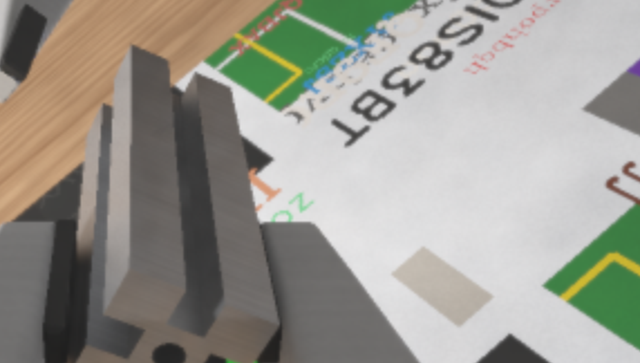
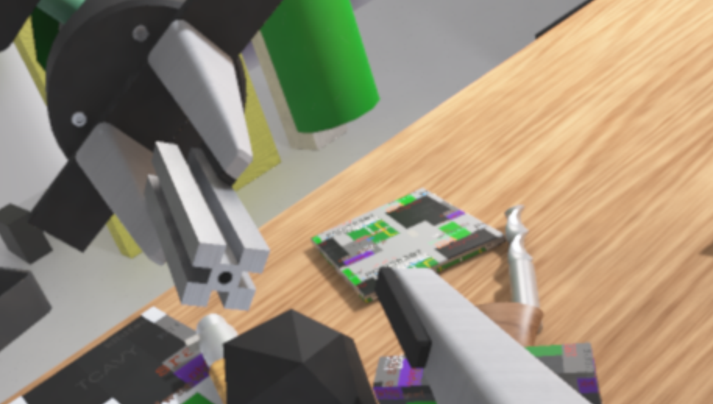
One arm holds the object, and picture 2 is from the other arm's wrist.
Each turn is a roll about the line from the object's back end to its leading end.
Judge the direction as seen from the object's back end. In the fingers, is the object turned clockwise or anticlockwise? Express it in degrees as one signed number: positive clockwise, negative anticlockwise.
25
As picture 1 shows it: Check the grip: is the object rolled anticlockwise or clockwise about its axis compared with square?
Clockwise
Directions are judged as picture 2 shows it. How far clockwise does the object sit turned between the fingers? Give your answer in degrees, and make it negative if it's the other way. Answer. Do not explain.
-25
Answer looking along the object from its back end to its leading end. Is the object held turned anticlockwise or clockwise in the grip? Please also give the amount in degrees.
25 deg clockwise
